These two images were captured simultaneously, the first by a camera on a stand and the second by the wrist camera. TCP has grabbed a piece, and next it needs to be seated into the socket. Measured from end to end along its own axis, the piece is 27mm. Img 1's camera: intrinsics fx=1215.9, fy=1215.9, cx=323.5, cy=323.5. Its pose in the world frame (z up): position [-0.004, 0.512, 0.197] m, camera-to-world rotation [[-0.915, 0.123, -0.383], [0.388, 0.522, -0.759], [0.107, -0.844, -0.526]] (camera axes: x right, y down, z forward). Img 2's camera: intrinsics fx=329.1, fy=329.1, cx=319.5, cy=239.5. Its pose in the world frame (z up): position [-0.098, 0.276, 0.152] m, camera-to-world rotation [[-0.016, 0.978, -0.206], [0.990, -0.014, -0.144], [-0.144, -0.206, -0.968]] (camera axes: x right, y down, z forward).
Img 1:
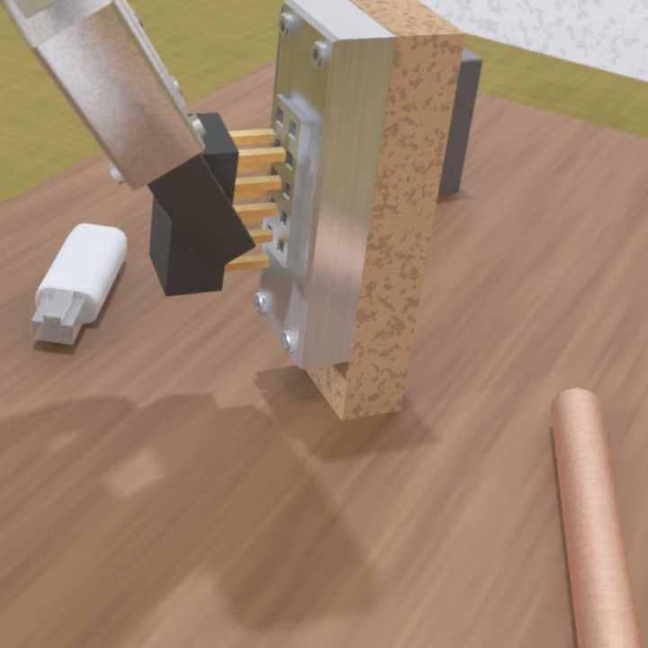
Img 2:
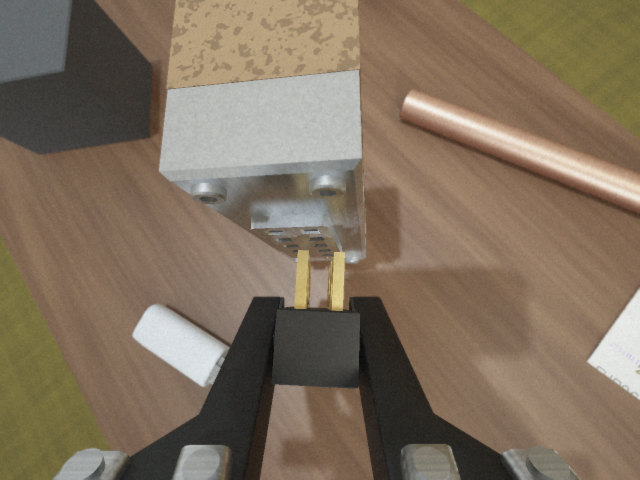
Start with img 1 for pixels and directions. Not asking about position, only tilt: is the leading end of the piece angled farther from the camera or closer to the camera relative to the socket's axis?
Closer

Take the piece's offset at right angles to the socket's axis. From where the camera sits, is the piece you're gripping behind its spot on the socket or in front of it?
In front

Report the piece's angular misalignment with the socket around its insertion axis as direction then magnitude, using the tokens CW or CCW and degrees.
CW 9
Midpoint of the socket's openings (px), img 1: x=280, y=182
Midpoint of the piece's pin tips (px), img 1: x=270, y=199
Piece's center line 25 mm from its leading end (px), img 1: x=171, y=207
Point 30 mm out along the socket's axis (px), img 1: x=164, y=193
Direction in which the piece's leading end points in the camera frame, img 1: [0.93, -0.11, 0.35]
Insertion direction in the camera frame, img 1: [0.91, -0.13, 0.40]
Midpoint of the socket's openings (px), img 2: x=305, y=245
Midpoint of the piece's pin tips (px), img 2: x=320, y=261
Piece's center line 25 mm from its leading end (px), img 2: x=315, y=357
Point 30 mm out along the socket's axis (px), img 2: x=304, y=363
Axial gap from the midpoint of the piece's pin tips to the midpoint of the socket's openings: 3.9 mm
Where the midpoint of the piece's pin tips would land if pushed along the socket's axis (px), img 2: x=320, y=247
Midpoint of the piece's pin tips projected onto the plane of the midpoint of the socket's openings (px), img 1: x=284, y=198

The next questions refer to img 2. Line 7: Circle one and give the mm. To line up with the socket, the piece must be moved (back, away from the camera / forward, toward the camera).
Forward, toward the camera, 1.8 mm

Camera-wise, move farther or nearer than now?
Nearer

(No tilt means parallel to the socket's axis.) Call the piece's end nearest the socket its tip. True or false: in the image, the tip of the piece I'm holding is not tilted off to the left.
True

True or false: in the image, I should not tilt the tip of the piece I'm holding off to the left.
False
